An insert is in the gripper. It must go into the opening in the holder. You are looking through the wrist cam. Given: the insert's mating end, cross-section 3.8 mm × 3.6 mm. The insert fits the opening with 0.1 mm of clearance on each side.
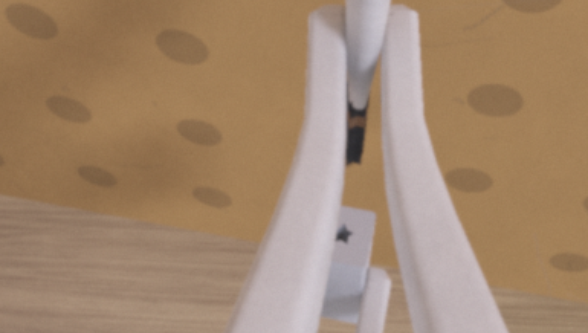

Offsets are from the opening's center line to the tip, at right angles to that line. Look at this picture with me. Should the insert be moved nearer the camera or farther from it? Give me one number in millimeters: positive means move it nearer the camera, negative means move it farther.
+0.8 mm

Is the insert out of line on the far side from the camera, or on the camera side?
On the far side from the camera, 0.8 mm.

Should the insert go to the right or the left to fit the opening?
It should go to the left.

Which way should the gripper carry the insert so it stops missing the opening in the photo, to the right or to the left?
It should carry it to the left.

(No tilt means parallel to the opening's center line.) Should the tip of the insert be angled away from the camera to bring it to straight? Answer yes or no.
yes

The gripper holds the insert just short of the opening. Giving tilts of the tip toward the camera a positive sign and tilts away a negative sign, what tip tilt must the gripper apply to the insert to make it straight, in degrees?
-9°

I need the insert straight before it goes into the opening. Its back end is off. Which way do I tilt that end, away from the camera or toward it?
Toward the camera.

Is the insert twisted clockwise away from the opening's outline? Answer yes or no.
No

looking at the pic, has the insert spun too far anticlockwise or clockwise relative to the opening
anticlockwise

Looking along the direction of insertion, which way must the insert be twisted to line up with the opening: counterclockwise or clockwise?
clockwise
